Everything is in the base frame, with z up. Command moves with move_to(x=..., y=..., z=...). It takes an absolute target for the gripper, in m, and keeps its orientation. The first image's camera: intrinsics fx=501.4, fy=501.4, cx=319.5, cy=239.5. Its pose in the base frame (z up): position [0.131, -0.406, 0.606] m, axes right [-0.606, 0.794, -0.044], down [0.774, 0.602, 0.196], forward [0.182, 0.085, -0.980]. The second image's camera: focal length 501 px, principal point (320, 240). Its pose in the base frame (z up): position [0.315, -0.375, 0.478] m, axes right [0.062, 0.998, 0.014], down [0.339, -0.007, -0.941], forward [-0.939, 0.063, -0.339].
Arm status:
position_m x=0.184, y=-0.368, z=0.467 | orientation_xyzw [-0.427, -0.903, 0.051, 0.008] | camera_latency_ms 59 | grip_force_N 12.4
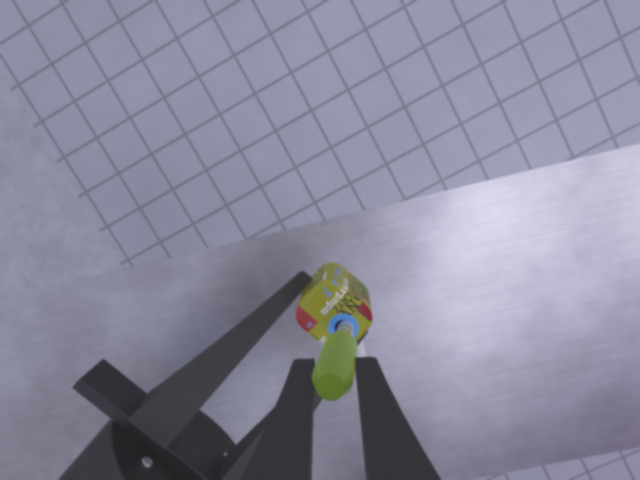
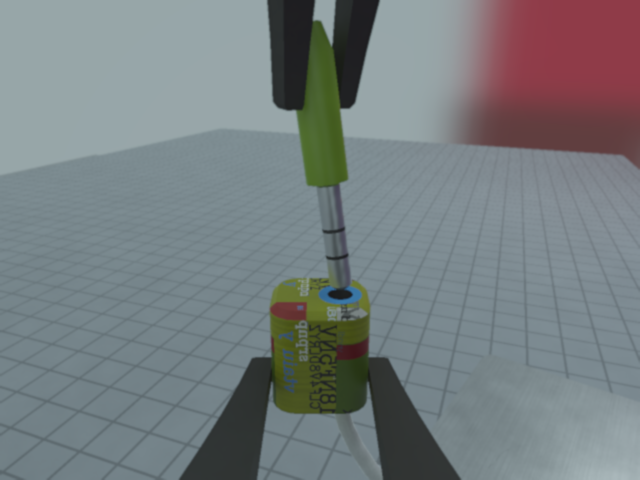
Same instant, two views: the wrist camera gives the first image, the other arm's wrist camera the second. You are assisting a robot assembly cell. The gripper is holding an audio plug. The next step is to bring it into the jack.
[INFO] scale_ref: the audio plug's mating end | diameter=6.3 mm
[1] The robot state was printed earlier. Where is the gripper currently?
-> x=0.184, y=-0.368, z=0.467

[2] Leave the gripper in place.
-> move_to(x=0.184, y=-0.368, z=0.467)

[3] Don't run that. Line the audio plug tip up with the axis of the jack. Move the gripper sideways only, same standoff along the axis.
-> move_to(x=0.185, y=-0.368, z=0.467)
